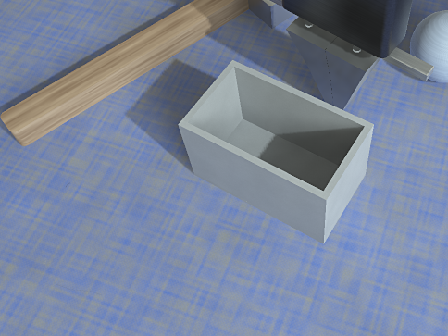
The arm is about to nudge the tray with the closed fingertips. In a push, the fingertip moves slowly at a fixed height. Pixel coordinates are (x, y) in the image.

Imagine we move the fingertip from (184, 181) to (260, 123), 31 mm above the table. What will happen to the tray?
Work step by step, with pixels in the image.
In the image, it goes mostly right.
The center of mass is at (278, 155). Projected to the push's height, it's at (277, 150).
The push's line passes above the center of mass.
Pushing right, above the center of mass, turns it clockwise.
Answer: It slides, and turns clockwise by about 30° (seen from above).
